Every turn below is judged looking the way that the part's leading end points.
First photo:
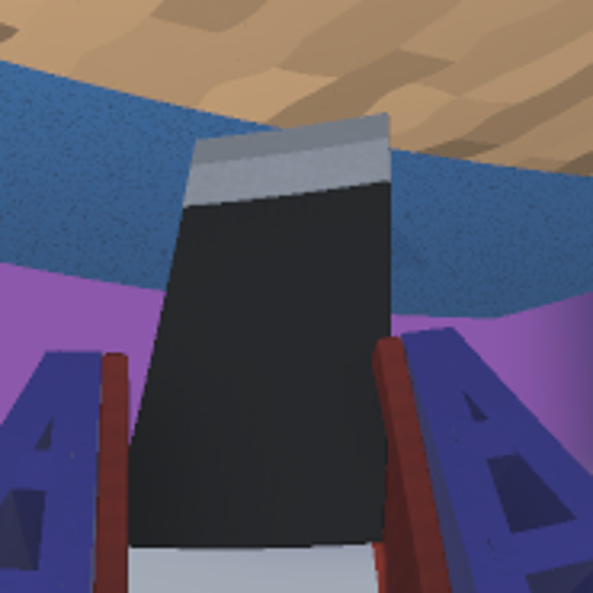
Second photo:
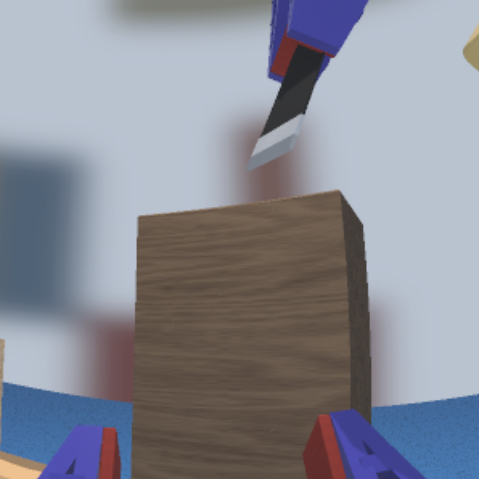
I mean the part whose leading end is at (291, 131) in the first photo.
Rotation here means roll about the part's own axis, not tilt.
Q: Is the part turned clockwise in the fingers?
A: No
